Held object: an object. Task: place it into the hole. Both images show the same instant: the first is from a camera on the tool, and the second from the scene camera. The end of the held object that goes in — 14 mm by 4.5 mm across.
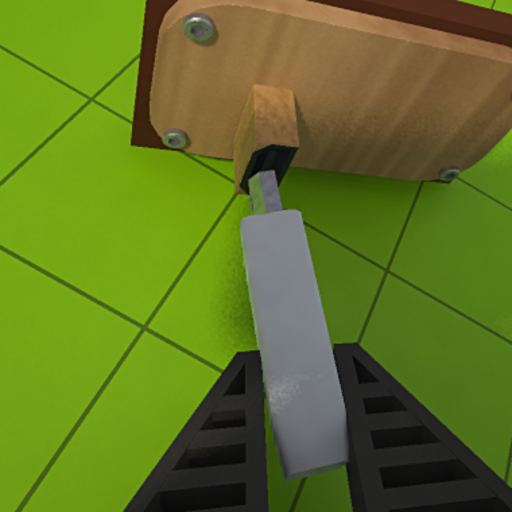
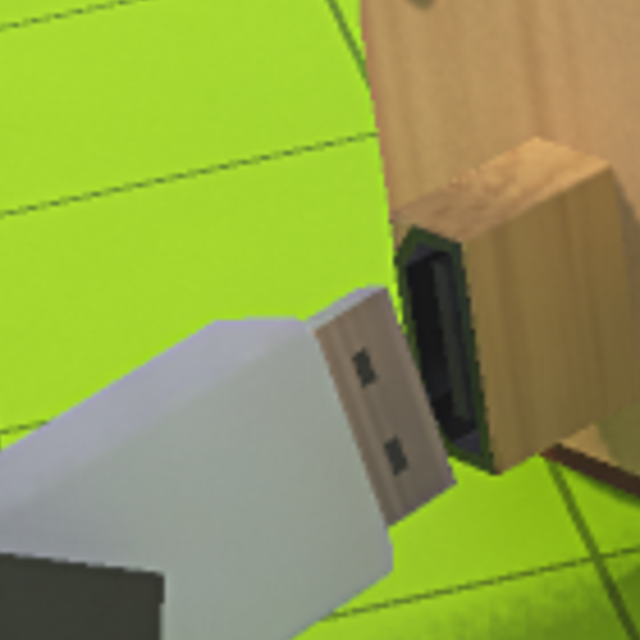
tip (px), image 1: (261, 191)
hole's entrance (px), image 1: (265, 172)
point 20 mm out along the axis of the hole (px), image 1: (271, 272)
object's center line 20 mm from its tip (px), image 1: (281, 294)
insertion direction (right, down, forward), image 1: [-0.11, -0.85, 0.51]
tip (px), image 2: (401, 384)
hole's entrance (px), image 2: (441, 346)
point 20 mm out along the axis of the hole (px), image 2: (204, 471)
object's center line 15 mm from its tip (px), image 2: (242, 485)
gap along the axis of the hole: 3.3 mm
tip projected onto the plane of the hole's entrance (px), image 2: (439, 364)
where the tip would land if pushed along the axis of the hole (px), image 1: (260, 176)
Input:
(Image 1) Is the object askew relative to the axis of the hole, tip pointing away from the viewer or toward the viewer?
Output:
toward
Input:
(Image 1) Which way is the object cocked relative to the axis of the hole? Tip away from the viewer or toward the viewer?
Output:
toward
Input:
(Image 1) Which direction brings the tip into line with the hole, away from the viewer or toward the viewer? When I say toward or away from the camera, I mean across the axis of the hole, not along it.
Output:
toward
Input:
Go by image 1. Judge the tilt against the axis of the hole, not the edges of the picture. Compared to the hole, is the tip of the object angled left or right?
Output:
Left.
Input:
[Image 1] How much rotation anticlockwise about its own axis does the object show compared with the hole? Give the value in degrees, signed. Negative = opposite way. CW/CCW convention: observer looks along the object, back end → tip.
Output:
15
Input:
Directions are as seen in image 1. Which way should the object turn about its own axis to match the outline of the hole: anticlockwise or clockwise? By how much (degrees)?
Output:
15 degrees clockwise
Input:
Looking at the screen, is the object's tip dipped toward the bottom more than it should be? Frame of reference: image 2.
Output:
No
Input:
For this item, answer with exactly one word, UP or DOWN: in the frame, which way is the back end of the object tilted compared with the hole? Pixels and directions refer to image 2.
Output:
DOWN
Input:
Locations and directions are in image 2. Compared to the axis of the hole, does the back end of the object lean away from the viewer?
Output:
no
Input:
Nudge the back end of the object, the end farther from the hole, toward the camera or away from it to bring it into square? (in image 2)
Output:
Away from it
